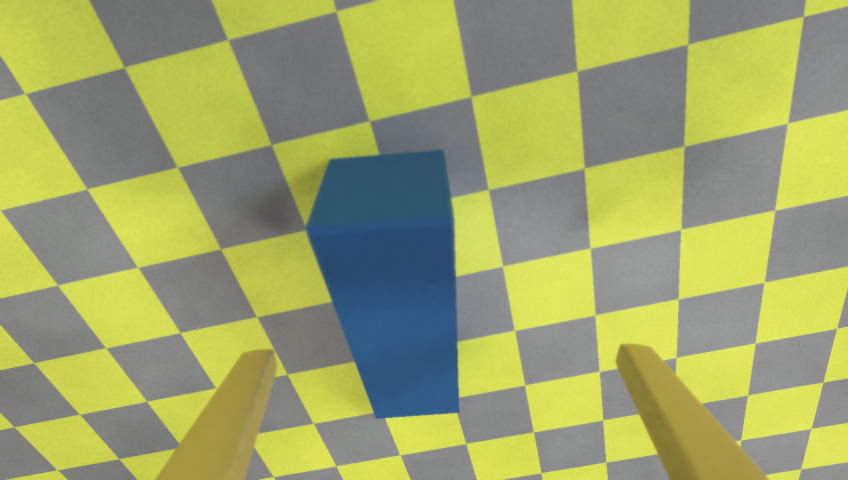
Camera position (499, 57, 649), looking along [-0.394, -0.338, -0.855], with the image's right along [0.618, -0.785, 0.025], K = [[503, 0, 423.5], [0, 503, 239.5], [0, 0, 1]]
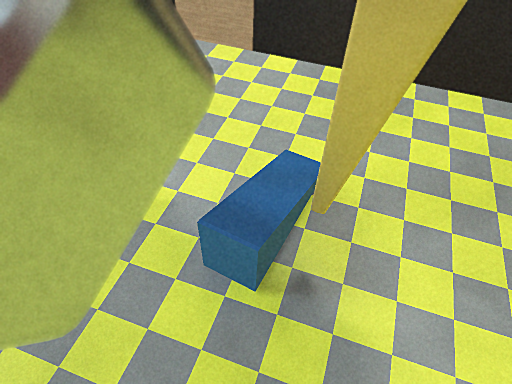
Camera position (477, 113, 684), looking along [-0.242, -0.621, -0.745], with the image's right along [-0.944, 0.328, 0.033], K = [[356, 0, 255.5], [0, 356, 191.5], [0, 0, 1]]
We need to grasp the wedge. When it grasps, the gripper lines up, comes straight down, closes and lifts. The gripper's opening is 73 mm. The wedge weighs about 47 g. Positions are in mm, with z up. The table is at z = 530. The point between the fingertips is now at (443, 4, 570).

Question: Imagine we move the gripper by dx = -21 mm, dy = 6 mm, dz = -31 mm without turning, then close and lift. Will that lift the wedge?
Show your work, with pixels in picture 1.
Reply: Open fingertips: (243, 312) and (506, 309)
Their height above the table: 10 mm
Way in: clear.
The fingers overlap it by 12 mm from their tips.
Width at the pads: 28 mm
Once gripped, the pads press on it head-on.
Weight: about 47 g
Center of mass: (399, 290), 8 mm horizontally from the middle of where it's gripped
The pads can hold that.
Answer: Yes.

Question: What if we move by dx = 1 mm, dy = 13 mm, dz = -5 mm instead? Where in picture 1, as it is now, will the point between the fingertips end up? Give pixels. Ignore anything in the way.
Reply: (402, 312)

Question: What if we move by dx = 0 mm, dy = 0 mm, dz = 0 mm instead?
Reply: (449, 356)
